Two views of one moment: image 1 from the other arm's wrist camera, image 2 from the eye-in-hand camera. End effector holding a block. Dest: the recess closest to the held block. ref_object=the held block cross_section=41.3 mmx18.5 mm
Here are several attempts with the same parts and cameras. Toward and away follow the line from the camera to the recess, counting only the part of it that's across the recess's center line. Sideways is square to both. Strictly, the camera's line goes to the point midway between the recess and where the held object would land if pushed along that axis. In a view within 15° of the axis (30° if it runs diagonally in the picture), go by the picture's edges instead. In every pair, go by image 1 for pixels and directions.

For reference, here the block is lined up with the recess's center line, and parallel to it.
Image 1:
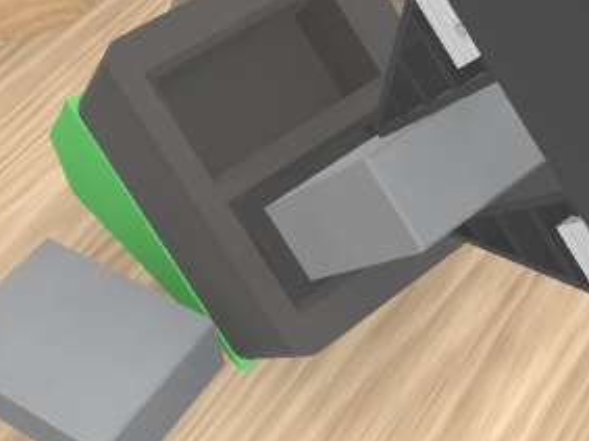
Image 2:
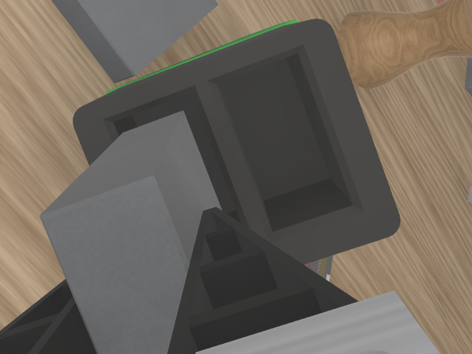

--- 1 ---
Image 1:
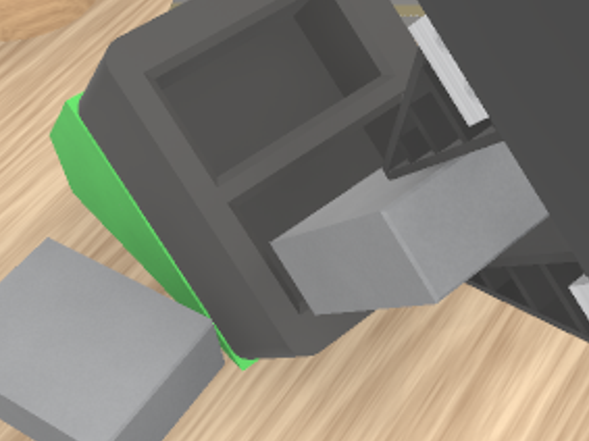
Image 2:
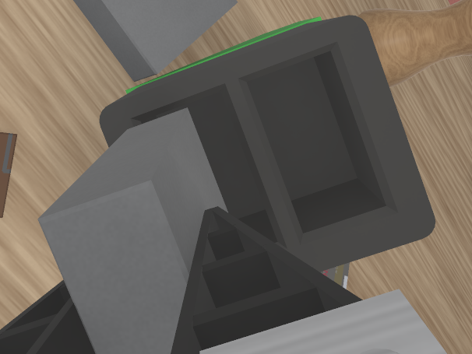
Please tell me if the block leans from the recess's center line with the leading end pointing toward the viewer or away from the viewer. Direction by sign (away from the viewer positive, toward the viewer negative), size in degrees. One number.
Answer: -1
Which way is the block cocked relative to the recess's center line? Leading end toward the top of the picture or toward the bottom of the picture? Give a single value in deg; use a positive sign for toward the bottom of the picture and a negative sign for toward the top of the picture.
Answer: -2
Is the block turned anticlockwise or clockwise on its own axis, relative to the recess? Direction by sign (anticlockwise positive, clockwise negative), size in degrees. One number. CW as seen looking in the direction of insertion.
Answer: 0
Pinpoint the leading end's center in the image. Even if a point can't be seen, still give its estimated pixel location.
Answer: [362, 229]
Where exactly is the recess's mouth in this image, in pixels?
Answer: [354, 197]
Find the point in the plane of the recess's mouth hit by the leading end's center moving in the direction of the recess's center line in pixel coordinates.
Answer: [361, 229]

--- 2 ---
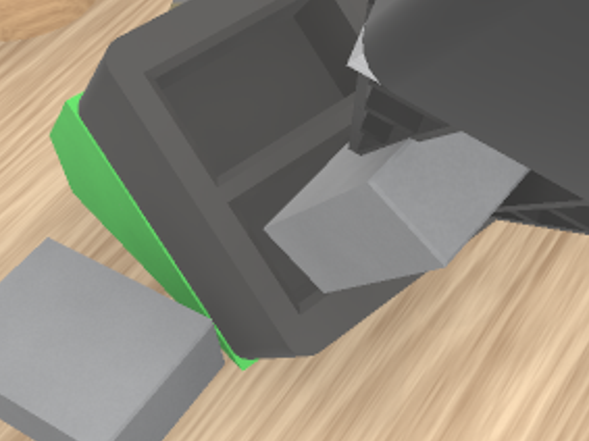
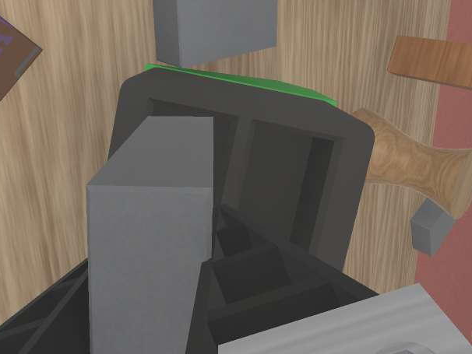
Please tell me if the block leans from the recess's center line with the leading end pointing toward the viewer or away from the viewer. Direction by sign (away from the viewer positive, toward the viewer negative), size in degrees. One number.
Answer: 0
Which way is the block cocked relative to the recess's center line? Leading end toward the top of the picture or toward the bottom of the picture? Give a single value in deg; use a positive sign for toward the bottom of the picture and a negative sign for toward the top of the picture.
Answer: 0
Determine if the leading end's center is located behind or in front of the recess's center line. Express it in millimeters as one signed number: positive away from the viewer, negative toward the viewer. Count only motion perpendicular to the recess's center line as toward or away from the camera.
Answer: -4.4
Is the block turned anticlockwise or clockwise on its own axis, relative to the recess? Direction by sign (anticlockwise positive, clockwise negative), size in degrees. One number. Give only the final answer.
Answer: 11
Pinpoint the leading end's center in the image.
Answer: [356, 194]
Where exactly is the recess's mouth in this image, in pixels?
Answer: [354, 197]
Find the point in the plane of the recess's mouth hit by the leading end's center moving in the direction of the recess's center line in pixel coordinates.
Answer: [337, 203]

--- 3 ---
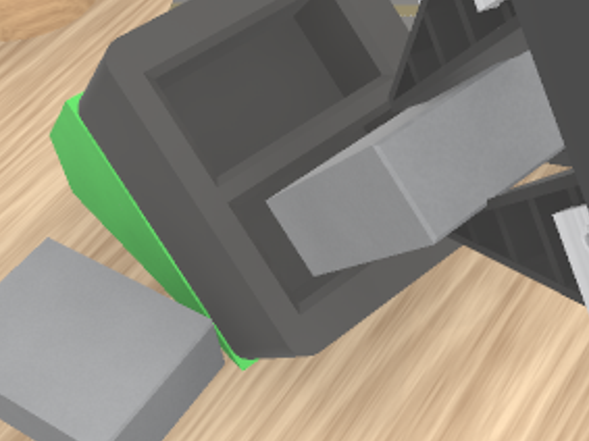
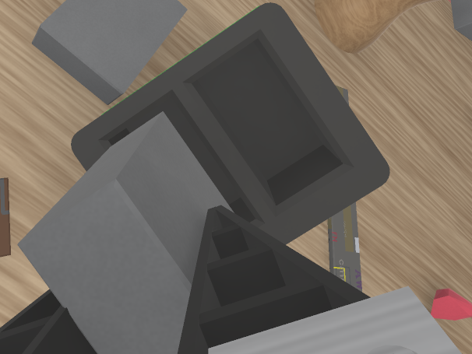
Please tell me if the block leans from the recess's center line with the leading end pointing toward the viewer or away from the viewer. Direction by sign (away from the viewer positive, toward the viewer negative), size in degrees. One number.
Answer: 0
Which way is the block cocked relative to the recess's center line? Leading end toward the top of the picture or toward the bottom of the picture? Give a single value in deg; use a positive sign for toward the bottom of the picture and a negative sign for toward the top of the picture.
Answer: 0
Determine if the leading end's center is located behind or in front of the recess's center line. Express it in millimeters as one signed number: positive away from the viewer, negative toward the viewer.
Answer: -2.3
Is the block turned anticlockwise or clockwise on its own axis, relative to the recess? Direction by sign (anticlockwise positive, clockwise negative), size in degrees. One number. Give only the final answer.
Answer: 0
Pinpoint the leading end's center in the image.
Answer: [363, 188]
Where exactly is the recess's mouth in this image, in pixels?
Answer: [354, 197]
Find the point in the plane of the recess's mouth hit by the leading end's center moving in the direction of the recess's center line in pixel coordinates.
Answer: [343, 196]

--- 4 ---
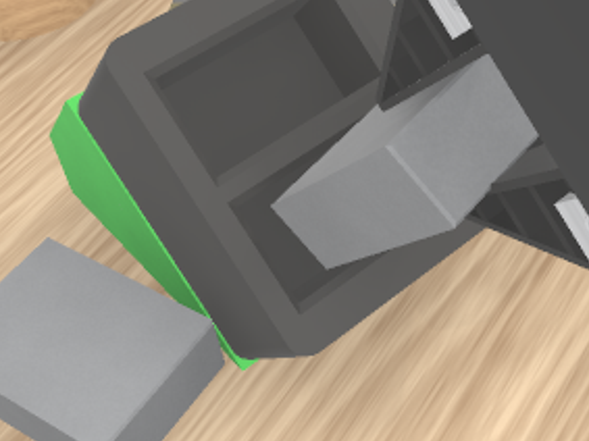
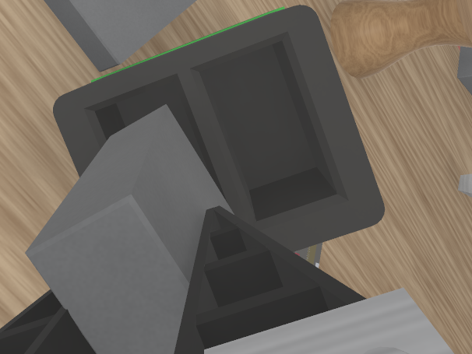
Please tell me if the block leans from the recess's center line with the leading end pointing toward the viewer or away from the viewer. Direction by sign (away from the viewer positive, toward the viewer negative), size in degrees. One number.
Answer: -3
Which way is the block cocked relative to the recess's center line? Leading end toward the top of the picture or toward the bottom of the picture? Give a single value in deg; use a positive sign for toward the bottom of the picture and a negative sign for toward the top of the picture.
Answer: 0
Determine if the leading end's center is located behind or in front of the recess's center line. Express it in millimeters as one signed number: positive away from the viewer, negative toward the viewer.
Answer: 2.1
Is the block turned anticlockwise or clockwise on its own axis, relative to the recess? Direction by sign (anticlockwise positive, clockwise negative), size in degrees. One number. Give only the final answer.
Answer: 10
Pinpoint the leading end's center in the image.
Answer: [357, 178]
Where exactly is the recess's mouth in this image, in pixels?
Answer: [354, 197]
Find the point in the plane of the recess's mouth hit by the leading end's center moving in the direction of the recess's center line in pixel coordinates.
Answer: [355, 179]

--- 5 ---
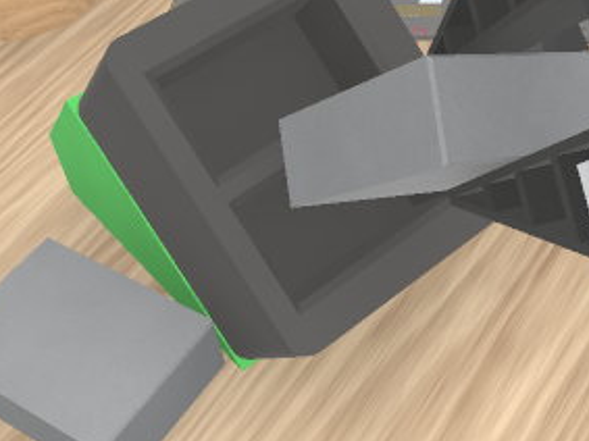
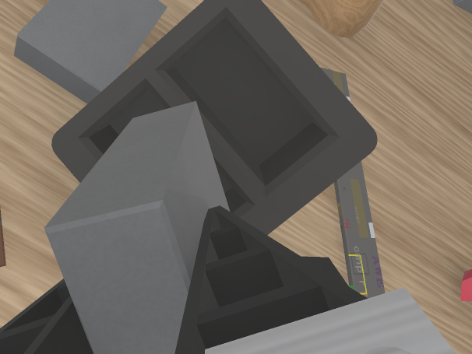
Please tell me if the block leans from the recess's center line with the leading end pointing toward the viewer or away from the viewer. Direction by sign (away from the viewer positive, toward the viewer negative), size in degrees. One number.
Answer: -6
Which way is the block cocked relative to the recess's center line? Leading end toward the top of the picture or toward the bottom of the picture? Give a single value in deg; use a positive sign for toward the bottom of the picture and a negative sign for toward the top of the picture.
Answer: -5
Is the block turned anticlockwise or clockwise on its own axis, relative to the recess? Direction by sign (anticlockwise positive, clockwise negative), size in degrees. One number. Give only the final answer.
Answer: -25
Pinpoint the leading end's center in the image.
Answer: [367, 156]
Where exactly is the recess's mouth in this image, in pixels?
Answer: [354, 197]
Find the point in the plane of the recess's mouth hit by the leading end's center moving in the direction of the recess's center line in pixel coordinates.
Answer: [351, 164]
